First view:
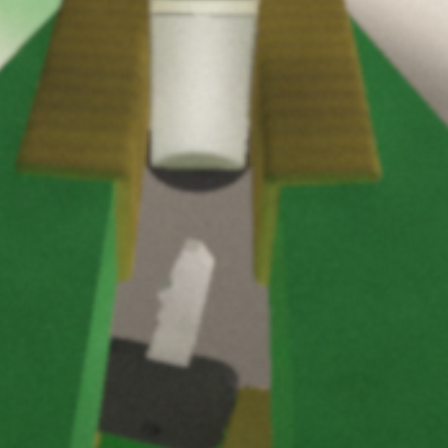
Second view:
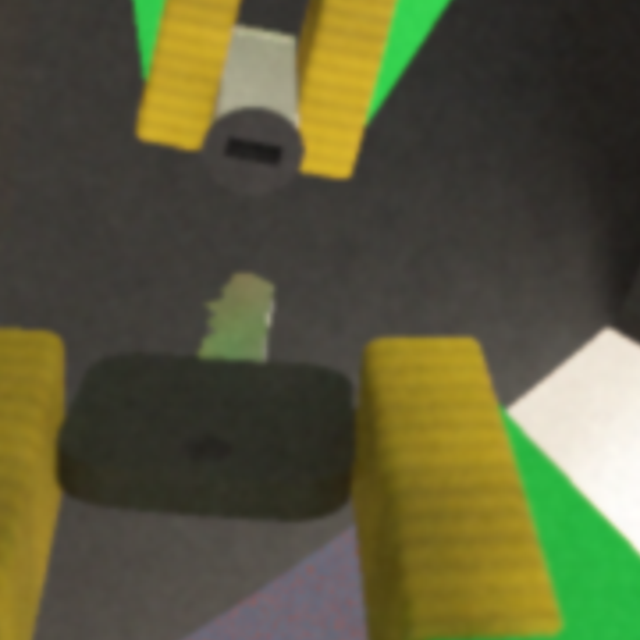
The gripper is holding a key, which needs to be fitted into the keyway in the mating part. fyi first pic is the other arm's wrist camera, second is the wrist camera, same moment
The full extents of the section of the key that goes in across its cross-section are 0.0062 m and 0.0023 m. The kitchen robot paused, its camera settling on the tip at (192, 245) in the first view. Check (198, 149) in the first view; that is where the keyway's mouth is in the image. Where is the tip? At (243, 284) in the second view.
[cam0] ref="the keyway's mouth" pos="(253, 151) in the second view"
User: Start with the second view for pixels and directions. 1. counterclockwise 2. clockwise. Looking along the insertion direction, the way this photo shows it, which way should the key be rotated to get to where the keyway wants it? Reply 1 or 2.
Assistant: 2
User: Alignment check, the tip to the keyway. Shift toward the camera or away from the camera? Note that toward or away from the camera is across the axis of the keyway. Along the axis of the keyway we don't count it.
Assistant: toward
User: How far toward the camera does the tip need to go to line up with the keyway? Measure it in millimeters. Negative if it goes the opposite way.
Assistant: 1.4
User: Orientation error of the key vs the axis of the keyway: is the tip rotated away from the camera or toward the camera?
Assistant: away
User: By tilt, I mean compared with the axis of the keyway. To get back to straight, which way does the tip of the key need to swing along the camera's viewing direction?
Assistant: Toward the camera
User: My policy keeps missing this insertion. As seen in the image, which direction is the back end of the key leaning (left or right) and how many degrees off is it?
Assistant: Left, 3 degrees
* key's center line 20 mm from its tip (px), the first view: (170, 341)
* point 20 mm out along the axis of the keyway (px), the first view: (194, 239)
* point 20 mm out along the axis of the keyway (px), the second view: (250, 250)
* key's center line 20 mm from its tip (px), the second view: (227, 359)
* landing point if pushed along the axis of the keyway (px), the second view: (248, 161)
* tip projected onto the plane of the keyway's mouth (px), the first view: (196, 138)
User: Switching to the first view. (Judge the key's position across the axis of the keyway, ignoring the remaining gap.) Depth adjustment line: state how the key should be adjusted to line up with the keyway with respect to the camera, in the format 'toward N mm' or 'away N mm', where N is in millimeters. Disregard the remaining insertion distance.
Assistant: toward 1.5 mm
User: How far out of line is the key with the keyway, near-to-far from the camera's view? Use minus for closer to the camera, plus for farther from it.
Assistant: +1.5 mm
